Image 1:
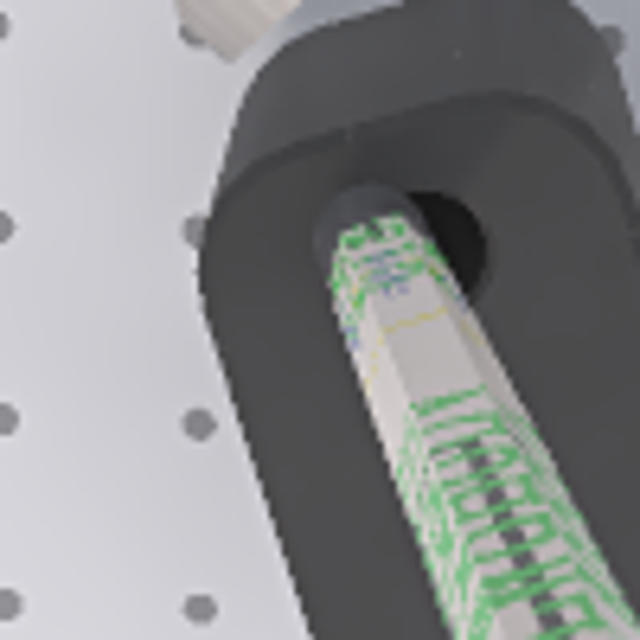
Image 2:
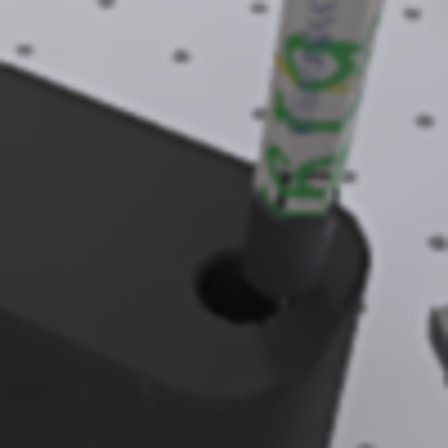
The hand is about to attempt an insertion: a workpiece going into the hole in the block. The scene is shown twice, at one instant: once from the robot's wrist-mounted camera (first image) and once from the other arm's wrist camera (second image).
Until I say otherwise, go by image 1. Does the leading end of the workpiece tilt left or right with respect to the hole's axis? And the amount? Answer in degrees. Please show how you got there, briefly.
Leading end at [369, 237]
50 mm back along its center line: [426, 367]
If it were straight, that would be at [341, 445]
The difference has a component of 86.2 px right
At about 16.22 px/mm, that's 86.2 / 16.22 = 5.3 mm
Its rear end leans asin(5.3 / 50) = 6° that way, so its leading end points left
Final answer: left, 6°
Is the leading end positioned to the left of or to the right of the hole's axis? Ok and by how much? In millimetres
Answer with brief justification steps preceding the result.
Leading end at [369, 237], hole at [425, 254]
Gap along the axis ≈ 0.6 mm
Pushed straight in, it lands at [369, 235]
Its miss has a component of 55.0 px left
Scale that way ≈ 13.54 px/mm
Offset = 55.0 / 13.54 = 4.1 mm
Final answer: left, 4.1 mm
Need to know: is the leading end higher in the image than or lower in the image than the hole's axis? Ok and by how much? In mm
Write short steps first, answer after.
Leading end at [369, 237], hole at [425, 254]
Gap along the axis ≈ 0.6 mm
Pushed straight in, it lands at [369, 235]
Its miss has a component of 18.6 px toward the top of the picture
Scale that way ≈ 13.21 px/mm
Offset = 18.6 / 13.21 = 1.4 mm
Final answer: higher, 1.4 mm
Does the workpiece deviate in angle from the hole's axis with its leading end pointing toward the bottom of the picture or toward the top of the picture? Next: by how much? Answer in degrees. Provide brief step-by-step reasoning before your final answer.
Leading end at [369, 237]
50 mm back along its center line: [426, 367]
If it were straight, that would be at [341, 445]
The difference has a component of 76.2 px toward the top of the picture
At about 15.56 px/mm, that's 76.2 / 15.56 = 4.9 mm
Its rear end leans asin(4.9 / 50) = 6° that way, so its leading end points toward the bottom of the picture
Final answer: down, 6°
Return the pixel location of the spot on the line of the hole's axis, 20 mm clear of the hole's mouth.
[418, 329]
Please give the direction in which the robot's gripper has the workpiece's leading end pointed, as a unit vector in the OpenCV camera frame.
[-0.10, -0.29, 0.95]
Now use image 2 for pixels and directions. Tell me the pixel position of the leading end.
[281, 269]
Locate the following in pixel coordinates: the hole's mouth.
[243, 286]
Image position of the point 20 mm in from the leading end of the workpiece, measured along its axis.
[304, 151]
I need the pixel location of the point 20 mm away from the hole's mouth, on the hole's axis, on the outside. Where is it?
[262, 145]
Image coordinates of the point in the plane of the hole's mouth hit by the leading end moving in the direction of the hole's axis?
[280, 273]
